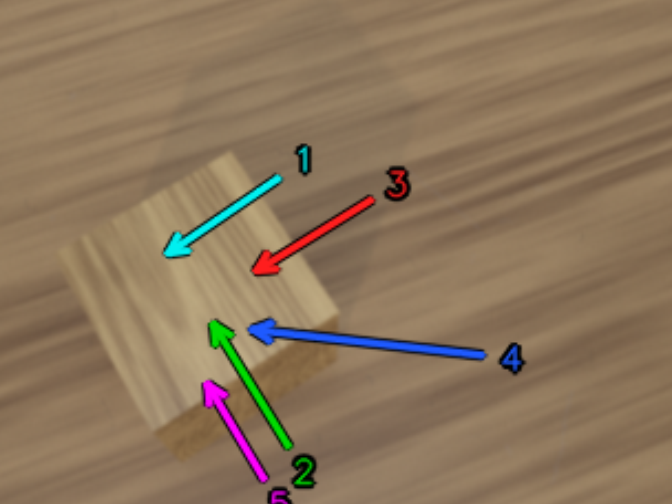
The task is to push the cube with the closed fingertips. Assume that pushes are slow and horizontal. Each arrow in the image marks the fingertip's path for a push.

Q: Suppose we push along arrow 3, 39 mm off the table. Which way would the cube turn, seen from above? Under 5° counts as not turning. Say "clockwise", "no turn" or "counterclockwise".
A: no turn
